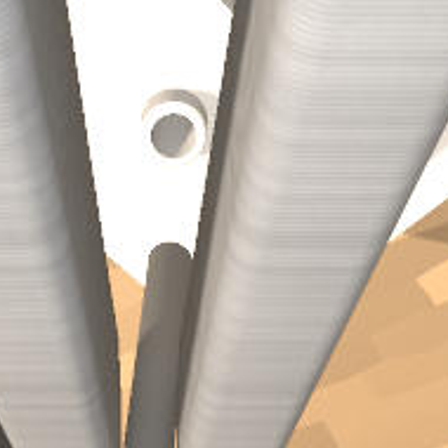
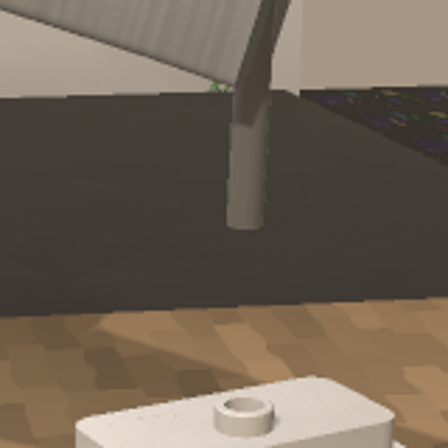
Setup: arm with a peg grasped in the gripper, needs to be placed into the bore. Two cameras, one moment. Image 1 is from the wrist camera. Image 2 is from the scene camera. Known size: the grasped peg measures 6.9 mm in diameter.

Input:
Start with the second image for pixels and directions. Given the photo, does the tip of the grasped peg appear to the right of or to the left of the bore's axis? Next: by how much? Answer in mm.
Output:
left, 1.1 mm
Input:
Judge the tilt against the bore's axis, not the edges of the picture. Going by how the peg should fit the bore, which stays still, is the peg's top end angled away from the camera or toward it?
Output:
The top end is angled 3 degrees toward the camera.
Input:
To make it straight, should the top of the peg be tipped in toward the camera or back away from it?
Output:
It should be tipped 3 degrees back away from the camera.
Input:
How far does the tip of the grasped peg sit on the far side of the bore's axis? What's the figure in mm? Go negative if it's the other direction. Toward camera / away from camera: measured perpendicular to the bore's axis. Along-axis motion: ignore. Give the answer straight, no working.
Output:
0.4
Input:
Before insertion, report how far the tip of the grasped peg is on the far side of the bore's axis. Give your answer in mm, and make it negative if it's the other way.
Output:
0.4
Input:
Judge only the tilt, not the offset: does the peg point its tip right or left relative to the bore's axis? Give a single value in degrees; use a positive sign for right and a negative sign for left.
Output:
-1
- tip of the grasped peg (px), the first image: (170, 261)
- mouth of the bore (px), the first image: (173, 136)
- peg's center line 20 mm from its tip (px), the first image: (160, 350)
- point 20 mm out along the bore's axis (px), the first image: (171, 203)
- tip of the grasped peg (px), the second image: (244, 224)
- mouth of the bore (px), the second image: (244, 404)
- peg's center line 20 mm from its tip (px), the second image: (250, 123)
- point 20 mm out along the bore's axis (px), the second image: (247, 308)
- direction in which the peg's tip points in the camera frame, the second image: [-0.07, 0.94, 0.34]
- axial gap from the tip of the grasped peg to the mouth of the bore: 36.9 mm
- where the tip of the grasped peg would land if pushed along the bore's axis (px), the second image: (239, 403)
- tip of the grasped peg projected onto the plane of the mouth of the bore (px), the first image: (174, 130)
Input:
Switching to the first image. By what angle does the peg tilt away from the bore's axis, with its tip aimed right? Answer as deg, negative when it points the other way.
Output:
3
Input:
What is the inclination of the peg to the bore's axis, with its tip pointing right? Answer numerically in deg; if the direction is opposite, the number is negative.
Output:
3
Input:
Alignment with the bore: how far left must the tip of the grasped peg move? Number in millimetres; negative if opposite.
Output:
0.1
